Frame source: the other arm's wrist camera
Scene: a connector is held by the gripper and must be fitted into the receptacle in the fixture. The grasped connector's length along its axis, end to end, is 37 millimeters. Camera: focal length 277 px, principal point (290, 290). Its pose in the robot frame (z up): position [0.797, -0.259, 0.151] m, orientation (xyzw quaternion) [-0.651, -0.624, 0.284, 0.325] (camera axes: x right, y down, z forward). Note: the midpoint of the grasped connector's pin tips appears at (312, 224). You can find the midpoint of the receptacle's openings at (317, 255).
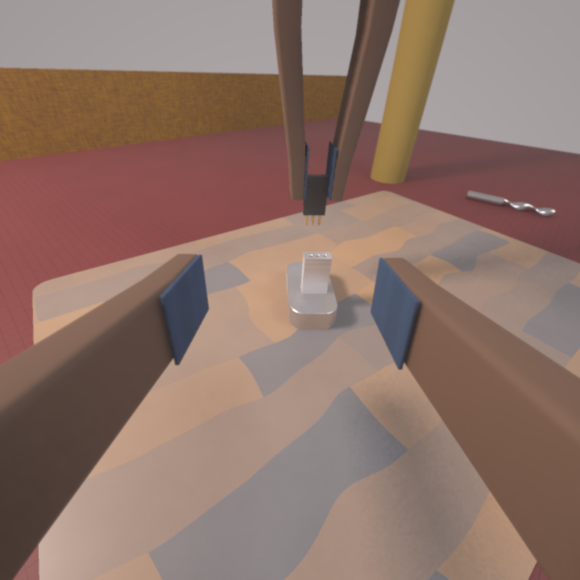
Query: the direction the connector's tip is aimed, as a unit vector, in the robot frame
[0.01, 0.00, -1.00]
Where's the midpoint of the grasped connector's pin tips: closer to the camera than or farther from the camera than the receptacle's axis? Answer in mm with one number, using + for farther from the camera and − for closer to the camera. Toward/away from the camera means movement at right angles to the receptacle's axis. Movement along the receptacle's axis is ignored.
29.8
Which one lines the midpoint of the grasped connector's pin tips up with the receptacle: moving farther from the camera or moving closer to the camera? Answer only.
Closer
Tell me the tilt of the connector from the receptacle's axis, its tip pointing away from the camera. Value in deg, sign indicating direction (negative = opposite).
-1
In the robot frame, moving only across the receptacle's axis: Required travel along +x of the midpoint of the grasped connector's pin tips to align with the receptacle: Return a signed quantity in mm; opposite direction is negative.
30.4
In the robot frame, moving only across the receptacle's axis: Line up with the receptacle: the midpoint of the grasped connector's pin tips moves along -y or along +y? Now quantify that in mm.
0.7 mm +y
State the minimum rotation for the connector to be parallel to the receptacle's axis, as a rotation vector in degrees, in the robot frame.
[0, 1, 0]
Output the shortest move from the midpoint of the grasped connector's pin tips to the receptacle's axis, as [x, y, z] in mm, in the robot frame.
[30.4, 0.7, 0.0]
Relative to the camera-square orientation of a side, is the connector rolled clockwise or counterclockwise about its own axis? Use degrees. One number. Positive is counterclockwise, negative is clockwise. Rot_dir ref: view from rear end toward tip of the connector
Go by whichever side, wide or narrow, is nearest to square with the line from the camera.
9
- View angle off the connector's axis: 65°
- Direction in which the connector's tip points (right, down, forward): [-0.04, 0.79, 0.62]
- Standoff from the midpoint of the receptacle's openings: 8.8 mm
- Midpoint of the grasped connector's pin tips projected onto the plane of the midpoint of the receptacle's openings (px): (311, 235)
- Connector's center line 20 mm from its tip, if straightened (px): (314, 199)
